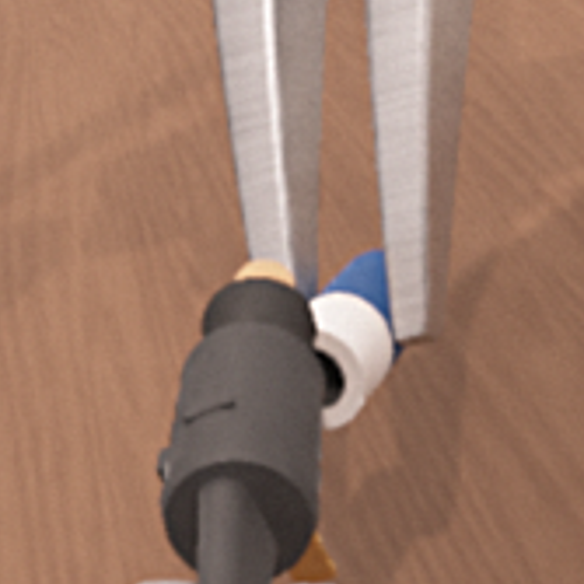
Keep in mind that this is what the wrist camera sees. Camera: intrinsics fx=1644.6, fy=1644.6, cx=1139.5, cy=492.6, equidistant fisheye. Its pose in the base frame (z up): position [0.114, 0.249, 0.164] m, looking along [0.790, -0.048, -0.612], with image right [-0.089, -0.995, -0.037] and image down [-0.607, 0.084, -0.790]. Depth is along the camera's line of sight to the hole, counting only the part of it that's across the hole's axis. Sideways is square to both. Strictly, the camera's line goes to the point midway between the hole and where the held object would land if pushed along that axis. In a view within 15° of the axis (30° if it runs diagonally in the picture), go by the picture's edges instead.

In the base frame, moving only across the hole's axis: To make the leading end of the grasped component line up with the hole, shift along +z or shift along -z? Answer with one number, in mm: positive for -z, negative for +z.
12.3

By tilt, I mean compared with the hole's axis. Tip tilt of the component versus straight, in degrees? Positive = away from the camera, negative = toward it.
+6.8°

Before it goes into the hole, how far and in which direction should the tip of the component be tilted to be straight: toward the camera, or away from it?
6.8° toward the camera

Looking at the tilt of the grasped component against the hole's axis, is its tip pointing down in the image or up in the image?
Up

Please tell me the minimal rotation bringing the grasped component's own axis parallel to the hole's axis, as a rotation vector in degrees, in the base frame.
[-3, 12, -16]

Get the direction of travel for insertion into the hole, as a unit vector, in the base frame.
[0.99, 0.00, -0.16]

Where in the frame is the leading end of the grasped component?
(265, 286)

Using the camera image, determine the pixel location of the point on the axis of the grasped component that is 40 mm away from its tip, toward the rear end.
(236, 543)

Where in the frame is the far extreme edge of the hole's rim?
(296, 397)

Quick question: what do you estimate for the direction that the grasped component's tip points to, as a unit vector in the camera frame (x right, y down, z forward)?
[-0.36, -0.60, 0.71]

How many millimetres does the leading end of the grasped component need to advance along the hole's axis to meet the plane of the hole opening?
5.7 mm

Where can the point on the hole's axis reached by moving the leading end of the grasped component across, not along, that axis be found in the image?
(294, 402)

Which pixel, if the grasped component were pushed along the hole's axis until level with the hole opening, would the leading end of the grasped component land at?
(286, 265)
